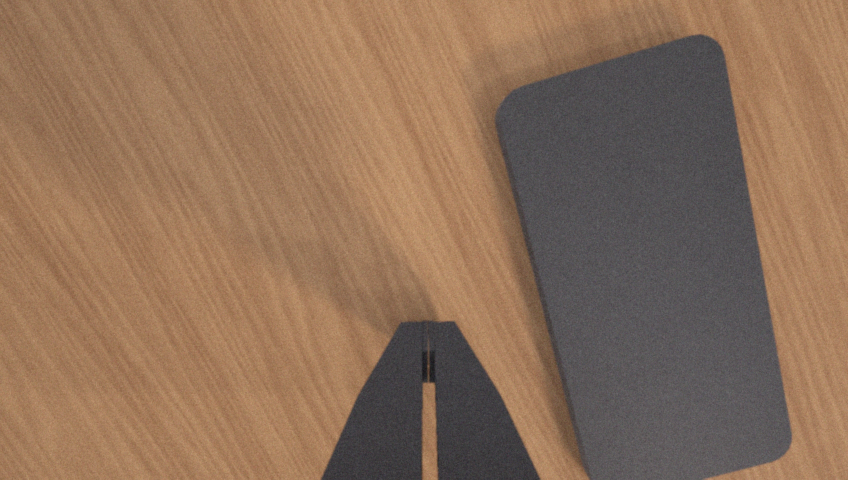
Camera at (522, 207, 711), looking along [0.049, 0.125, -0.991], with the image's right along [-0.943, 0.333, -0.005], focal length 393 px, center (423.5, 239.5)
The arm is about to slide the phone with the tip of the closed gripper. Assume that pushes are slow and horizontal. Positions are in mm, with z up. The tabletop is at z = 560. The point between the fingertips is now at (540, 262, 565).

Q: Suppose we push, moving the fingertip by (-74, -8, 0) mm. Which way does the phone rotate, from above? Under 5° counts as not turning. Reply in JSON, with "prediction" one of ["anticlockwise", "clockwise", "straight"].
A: {"prediction": "clockwise"}

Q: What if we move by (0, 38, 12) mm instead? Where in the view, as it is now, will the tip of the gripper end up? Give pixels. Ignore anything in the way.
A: (462, 441)

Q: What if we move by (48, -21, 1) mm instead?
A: (291, 328)

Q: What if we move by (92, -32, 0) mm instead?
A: (178, 335)

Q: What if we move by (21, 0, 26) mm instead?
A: (368, 386)
